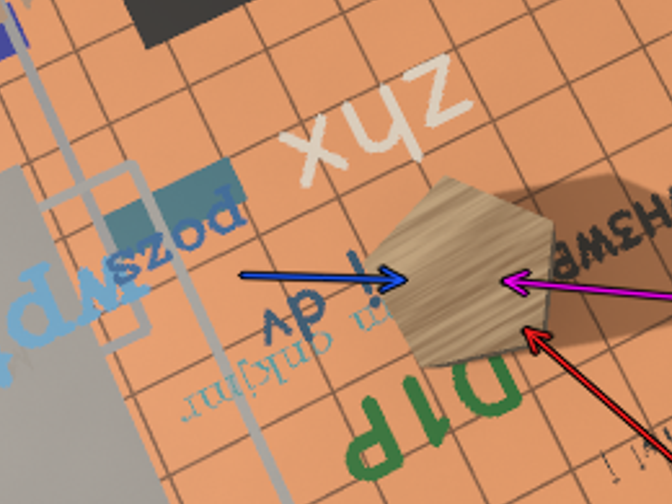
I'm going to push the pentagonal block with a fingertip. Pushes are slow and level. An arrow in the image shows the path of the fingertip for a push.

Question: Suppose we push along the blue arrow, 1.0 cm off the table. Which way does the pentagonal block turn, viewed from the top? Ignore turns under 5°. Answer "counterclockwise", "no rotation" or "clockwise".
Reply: no rotation
